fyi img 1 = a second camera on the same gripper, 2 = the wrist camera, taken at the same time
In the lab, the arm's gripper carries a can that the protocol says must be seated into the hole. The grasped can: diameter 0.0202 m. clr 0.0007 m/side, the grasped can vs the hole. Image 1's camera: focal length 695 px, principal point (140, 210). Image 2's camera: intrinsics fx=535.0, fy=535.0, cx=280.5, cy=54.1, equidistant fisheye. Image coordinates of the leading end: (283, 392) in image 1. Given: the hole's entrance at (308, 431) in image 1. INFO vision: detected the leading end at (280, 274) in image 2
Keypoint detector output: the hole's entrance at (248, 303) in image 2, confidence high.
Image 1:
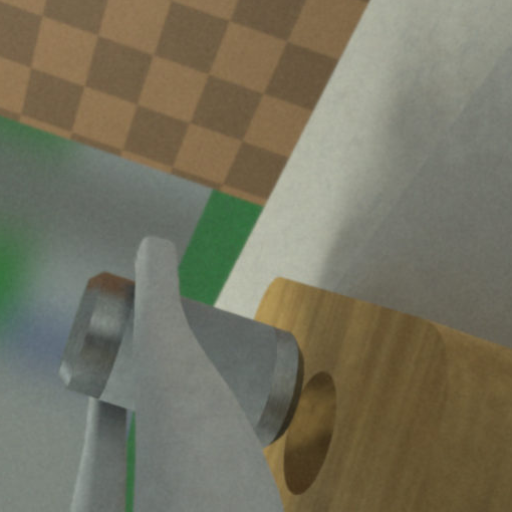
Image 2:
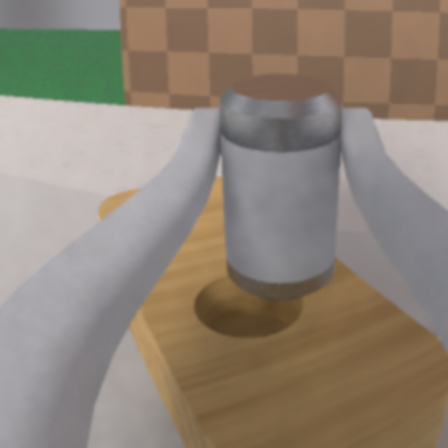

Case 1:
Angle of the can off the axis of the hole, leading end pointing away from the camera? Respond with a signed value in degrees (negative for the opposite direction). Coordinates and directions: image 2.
2

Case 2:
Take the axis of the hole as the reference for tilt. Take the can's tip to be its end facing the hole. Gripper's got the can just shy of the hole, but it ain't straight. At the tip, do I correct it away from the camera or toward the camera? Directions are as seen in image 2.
Toward

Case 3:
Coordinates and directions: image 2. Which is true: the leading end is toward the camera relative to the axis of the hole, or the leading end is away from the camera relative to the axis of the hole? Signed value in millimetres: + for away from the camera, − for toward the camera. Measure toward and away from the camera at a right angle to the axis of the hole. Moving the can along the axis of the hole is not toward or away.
-0.5
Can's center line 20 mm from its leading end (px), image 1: (172, 357)
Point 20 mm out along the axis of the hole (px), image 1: (200, 395)
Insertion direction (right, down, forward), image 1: [0.95, 0.32, 0.04]
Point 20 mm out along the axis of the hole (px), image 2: (245, 216)
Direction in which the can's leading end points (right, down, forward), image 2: [0.00, 0.98, 0.22]
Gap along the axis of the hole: 7.3 mm
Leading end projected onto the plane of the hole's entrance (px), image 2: (280, 304)
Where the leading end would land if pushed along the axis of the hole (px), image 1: (323, 406)

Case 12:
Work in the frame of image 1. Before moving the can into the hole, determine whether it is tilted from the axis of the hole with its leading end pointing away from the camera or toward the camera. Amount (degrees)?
Away, 1°

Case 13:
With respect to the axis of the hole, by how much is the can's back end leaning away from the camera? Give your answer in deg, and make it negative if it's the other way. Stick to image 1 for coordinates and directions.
-1
